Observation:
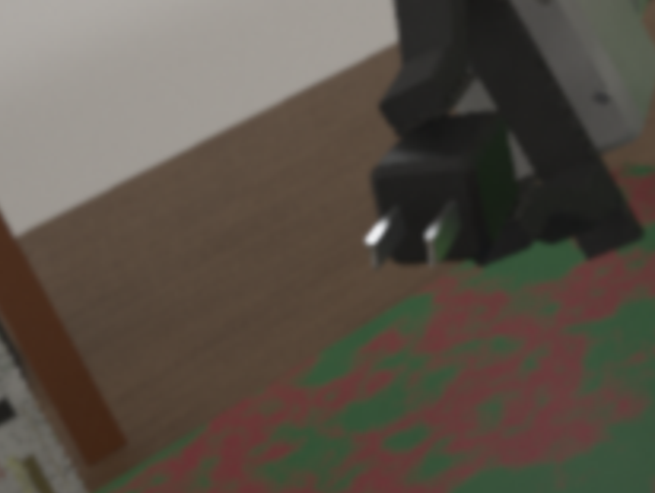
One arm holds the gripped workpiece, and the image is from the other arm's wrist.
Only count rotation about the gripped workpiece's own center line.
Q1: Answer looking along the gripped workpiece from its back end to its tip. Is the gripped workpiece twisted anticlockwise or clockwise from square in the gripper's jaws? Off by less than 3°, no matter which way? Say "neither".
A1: Anticlockwise
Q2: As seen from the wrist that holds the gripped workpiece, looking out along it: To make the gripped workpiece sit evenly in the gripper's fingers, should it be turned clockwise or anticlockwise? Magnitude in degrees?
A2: 19° clockwise
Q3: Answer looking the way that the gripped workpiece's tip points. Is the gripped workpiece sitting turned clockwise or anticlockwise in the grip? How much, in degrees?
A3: 19° anticlockwise
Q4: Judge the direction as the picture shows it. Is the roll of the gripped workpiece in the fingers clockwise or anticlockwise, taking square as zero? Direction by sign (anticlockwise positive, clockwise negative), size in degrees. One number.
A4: -19
